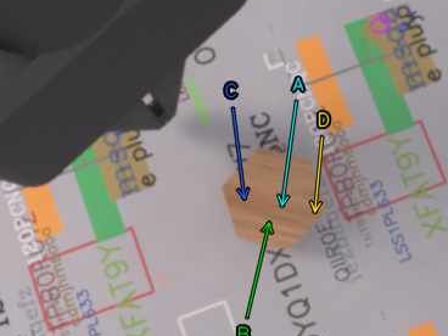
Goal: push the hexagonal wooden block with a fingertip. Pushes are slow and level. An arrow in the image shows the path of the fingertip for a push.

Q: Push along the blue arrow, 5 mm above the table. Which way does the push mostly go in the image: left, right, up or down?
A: down

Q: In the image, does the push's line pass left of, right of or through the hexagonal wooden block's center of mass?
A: Left of it

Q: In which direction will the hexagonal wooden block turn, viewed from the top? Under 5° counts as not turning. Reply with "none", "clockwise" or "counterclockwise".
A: counterclockwise
